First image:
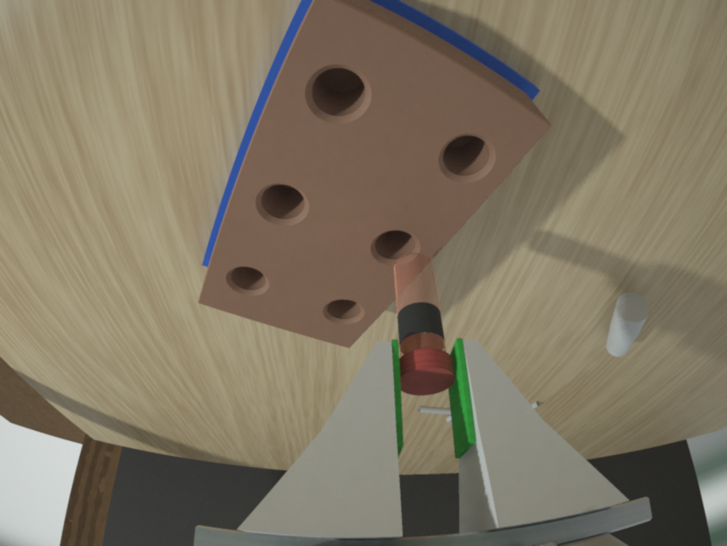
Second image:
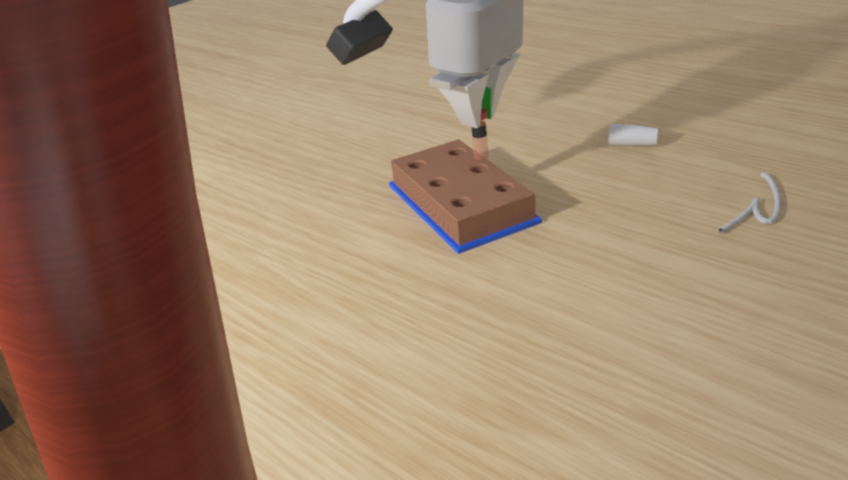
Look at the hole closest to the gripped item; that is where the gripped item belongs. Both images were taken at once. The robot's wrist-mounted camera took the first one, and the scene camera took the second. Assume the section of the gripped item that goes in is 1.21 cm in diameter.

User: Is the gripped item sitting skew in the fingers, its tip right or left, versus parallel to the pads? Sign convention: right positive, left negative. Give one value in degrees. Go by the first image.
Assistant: 0
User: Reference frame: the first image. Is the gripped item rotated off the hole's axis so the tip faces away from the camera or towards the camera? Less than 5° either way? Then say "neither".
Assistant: neither
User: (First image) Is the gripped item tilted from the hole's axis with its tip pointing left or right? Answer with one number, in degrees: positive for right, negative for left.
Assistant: -1
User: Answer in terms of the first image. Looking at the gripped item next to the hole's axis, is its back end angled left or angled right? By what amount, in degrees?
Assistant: right, 1°
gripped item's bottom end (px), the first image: (412, 265)
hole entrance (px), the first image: (395, 248)
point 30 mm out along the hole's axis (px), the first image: (400, 324)
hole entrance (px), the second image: (479, 168)
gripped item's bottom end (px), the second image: (481, 157)
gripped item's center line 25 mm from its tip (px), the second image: (479, 129)
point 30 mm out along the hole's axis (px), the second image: (476, 135)
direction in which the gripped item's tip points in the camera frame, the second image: [0.13, 0.84, 0.52]
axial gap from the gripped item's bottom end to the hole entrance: 7.8 mm
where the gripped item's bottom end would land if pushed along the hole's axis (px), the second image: (482, 165)
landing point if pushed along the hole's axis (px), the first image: (410, 248)
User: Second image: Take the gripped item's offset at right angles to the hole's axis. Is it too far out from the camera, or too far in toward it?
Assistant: Too far out from the camera, 4.3 mm.
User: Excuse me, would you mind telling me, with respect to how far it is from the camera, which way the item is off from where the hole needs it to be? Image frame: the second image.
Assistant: Too far from the camera
